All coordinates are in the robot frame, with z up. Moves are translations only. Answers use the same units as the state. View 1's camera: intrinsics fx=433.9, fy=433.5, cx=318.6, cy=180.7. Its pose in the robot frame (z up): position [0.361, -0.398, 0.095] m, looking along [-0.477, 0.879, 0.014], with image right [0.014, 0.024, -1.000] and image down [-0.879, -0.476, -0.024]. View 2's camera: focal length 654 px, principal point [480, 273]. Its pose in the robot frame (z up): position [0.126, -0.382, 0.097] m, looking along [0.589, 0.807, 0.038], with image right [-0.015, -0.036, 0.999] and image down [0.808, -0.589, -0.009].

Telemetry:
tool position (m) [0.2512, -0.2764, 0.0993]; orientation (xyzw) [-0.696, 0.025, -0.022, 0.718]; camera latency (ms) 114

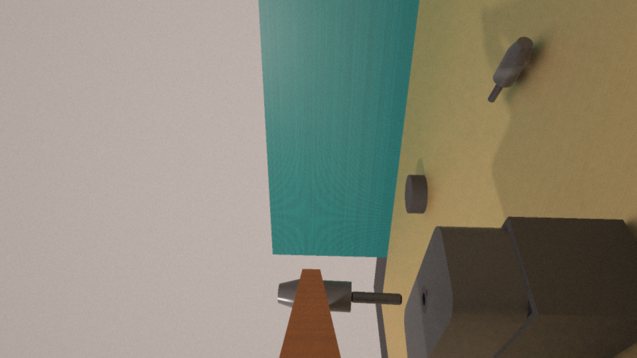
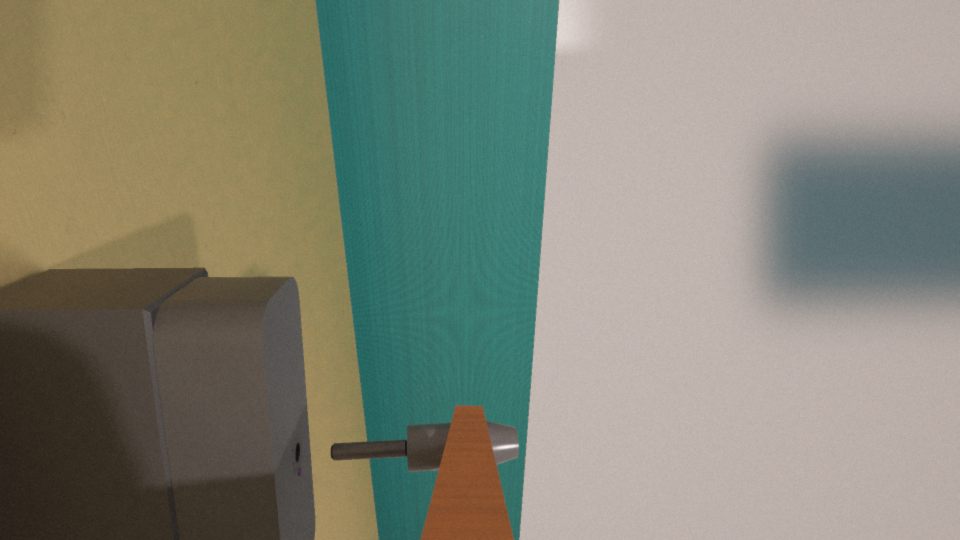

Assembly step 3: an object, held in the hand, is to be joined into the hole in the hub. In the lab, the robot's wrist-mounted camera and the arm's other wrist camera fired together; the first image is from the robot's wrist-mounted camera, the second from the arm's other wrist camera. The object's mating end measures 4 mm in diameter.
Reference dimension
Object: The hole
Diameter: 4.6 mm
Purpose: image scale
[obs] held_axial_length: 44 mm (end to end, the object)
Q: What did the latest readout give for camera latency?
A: 114 ms
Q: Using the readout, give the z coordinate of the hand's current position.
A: 0.0993 m
